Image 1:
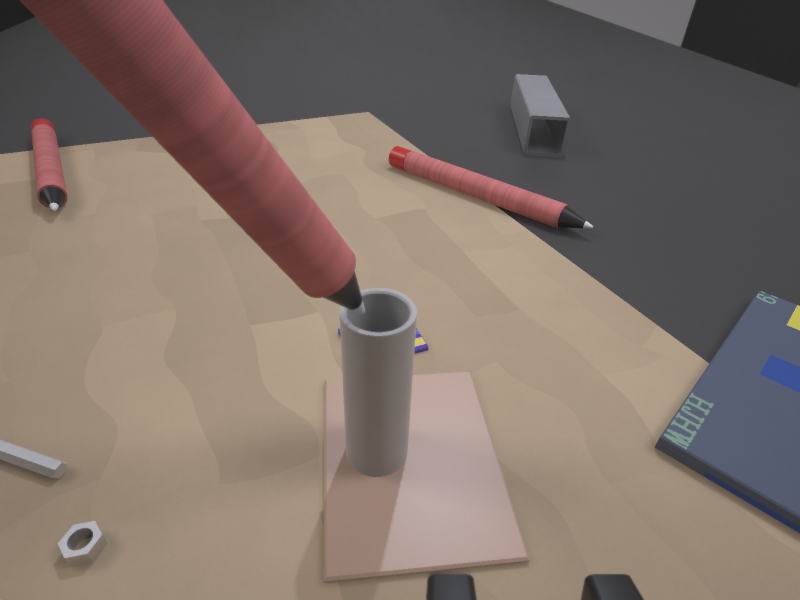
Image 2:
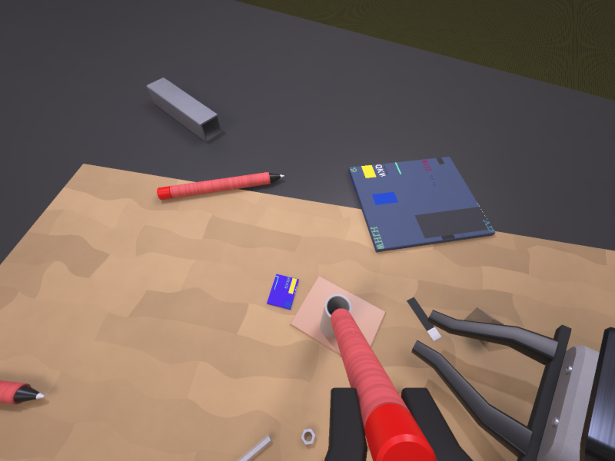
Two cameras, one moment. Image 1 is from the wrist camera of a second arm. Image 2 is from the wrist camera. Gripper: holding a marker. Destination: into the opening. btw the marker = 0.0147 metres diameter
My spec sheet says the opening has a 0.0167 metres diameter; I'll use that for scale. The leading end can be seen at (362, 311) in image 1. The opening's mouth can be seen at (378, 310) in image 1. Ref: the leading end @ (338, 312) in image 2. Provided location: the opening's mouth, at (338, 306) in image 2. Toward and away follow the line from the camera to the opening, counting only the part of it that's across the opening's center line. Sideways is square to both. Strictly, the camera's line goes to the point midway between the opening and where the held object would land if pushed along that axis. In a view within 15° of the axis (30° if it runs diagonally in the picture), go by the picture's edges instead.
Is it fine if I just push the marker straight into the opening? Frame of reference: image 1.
Not yet. Tilt the marker's back end 25 deg to the right and 17 deg further from the camera, pivoting on its leading end. Move the marker 4.1 mm to the right and 2.4 mm further from the camera. Then guide it straight in.

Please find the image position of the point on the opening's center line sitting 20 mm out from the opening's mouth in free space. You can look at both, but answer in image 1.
(379, 244)

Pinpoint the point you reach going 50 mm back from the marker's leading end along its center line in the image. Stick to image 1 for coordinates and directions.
(242, 171)

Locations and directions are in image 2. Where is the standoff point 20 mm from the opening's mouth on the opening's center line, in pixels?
(341, 298)

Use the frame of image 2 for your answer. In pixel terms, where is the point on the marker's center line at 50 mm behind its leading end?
(347, 333)

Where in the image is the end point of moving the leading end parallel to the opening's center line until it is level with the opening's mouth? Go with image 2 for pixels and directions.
(338, 313)

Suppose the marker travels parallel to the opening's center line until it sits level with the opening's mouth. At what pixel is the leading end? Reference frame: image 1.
(362, 316)

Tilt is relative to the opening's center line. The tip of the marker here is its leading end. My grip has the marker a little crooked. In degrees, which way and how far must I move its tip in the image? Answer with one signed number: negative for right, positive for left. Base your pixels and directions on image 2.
-11°
